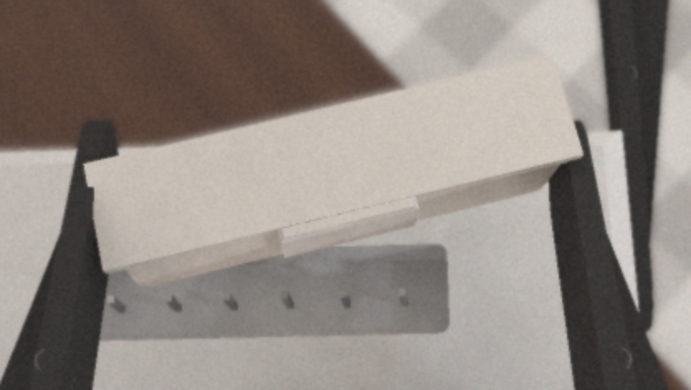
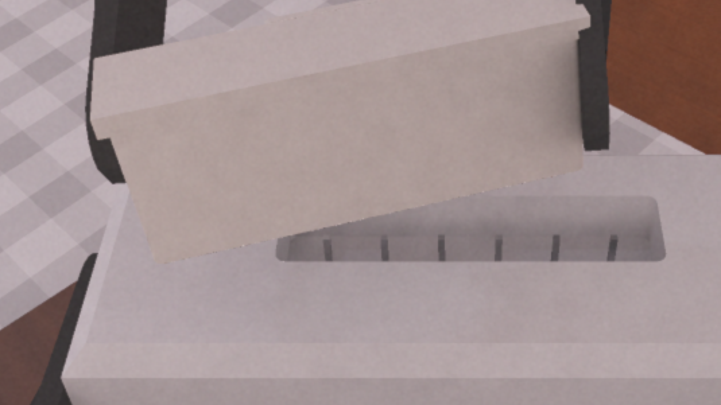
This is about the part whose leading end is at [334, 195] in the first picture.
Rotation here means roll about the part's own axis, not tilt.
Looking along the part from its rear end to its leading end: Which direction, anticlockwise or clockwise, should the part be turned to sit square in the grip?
clockwise
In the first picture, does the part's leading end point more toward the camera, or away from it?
away
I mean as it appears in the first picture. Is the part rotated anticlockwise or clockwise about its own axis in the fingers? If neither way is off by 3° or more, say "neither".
anticlockwise
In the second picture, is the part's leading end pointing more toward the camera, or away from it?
away
